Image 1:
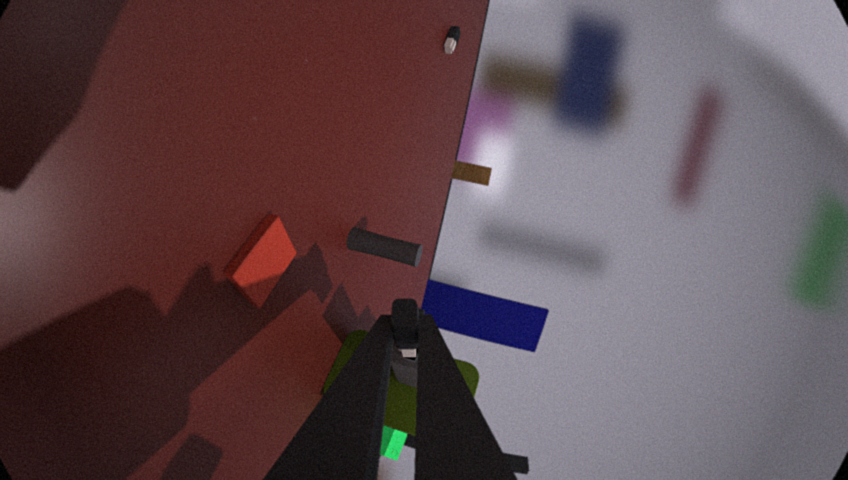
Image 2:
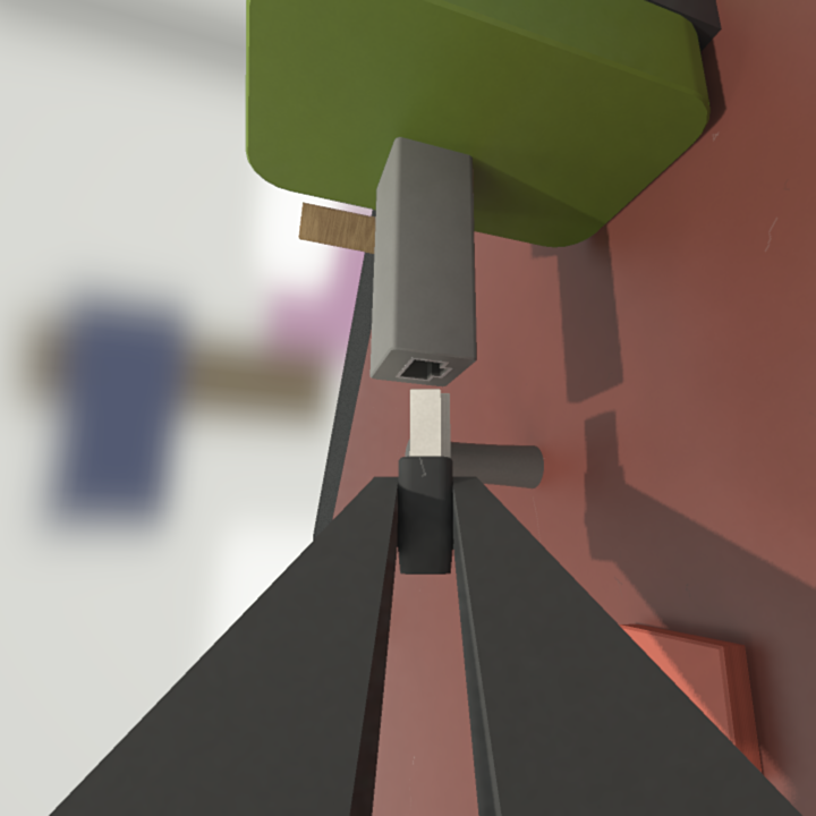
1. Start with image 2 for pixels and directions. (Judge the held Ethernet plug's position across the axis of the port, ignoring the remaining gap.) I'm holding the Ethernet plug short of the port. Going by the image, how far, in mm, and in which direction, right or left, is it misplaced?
1 mm, right
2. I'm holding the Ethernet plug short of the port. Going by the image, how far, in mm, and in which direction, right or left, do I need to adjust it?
1 mm, left
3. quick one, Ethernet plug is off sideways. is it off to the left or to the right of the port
to the right
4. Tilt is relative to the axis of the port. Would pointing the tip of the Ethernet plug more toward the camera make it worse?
Yes
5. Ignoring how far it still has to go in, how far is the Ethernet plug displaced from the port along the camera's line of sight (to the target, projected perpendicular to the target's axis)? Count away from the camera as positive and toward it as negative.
-1 mm
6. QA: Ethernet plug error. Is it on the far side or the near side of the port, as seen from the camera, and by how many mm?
Near side, 1 mm
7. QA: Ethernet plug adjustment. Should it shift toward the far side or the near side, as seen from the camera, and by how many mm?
Far side, 1 mm
